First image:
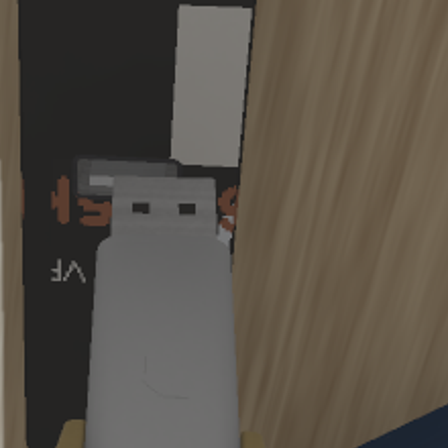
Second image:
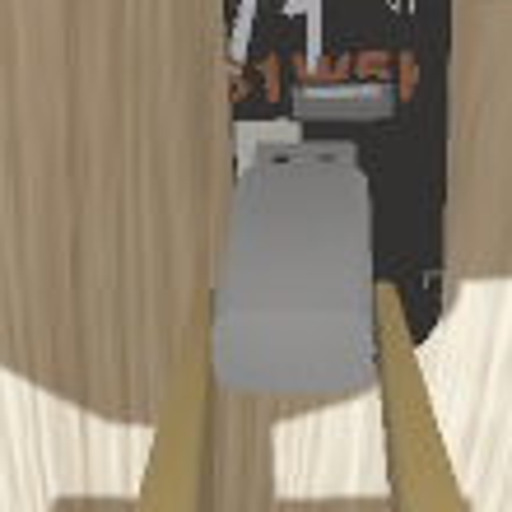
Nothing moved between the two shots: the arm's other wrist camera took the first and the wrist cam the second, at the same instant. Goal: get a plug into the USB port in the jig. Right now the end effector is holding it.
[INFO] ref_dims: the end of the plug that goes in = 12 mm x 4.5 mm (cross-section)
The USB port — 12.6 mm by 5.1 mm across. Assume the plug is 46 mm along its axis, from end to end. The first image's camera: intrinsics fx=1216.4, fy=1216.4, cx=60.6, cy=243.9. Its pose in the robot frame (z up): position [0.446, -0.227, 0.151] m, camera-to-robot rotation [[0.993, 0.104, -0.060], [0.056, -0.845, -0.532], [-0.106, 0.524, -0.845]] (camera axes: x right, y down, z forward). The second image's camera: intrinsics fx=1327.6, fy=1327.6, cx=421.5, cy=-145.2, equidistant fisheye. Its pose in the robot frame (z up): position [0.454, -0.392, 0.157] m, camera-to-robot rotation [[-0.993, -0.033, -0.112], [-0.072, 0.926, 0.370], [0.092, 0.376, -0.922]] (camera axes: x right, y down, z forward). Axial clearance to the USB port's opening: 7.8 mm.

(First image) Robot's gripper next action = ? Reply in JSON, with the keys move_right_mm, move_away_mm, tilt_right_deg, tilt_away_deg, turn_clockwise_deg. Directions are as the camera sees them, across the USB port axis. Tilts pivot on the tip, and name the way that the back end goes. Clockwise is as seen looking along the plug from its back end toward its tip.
{"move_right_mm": -4.6, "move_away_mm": 3.3, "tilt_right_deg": -3, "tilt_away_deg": -12, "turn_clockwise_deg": 0}
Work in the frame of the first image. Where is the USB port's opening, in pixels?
(126, 179)
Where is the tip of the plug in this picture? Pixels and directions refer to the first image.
(163, 190)
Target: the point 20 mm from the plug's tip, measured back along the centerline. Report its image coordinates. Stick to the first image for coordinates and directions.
(162, 313)
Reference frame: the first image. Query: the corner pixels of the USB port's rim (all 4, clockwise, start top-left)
(77, 158), (177, 163), (175, 199), (77, 193)
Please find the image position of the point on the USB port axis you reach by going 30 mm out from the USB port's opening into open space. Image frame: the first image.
(109, 314)
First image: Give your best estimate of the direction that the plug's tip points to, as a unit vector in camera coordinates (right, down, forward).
[0.06, -0.70, 0.71]
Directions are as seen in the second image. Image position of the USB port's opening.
(342, 101)
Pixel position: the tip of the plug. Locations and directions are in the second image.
(305, 157)
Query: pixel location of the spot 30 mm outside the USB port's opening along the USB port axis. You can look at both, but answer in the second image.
(353, 251)
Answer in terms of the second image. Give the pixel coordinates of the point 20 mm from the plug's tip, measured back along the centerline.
(300, 228)
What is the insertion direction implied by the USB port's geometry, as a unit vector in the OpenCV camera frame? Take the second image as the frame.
[-0.09, -0.38, 0.92]
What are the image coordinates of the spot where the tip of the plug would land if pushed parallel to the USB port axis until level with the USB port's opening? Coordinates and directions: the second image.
(304, 122)
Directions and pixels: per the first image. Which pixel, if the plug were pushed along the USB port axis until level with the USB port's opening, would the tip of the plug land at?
(165, 159)
